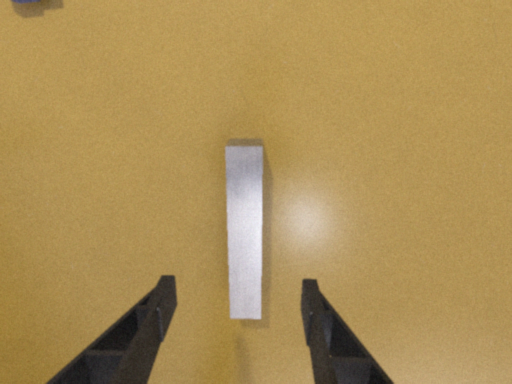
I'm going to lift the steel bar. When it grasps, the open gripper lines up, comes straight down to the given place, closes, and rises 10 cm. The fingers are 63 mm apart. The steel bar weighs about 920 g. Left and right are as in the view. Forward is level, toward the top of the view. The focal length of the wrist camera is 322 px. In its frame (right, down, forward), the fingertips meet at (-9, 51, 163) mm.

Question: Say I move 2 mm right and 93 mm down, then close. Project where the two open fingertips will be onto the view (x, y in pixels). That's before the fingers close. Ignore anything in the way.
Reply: (209, 216) and (290, 218)

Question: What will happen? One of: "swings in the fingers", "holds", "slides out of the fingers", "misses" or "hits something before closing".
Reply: holds
